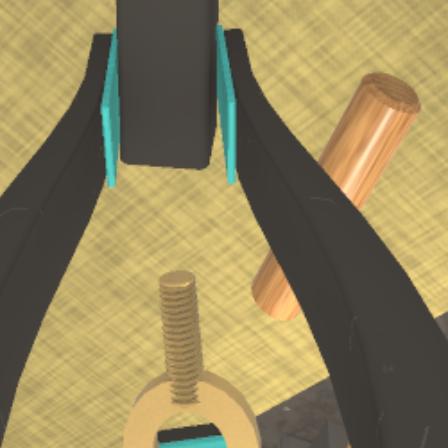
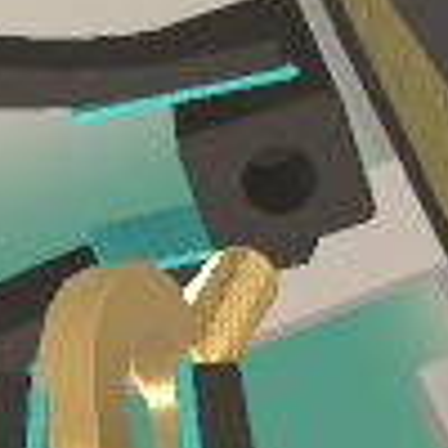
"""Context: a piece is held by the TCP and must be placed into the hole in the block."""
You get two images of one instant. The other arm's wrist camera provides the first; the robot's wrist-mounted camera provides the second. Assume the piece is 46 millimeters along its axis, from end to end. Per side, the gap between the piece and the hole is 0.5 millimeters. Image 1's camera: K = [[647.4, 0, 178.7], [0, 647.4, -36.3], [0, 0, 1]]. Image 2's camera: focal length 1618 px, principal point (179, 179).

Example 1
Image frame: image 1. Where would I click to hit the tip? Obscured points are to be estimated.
(176, 277)
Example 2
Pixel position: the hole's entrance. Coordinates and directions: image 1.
(171, 142)
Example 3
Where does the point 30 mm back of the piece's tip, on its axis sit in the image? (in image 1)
(190, 431)
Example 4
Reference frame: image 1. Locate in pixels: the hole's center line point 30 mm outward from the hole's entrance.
(172, 267)
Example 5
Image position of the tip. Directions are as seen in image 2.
(242, 280)
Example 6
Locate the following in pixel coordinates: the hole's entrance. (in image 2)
(280, 180)
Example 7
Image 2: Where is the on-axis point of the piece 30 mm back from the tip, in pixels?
(151, 410)
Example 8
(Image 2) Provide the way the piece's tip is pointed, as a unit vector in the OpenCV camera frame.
[0.30, -0.32, 0.90]
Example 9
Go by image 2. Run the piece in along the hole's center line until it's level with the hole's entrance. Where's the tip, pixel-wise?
(223, 183)
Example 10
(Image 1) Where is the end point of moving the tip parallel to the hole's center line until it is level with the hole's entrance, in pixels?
(176, 159)
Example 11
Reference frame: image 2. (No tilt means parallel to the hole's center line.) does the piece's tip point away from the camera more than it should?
yes
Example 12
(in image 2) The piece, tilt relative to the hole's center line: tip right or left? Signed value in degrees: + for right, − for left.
+19
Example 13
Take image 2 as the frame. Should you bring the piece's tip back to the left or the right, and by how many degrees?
The left, 19°
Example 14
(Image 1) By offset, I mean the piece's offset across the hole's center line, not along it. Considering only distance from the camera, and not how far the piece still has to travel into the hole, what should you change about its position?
Move it farther from the camera
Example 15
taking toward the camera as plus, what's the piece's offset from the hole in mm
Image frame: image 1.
+6.7 mm
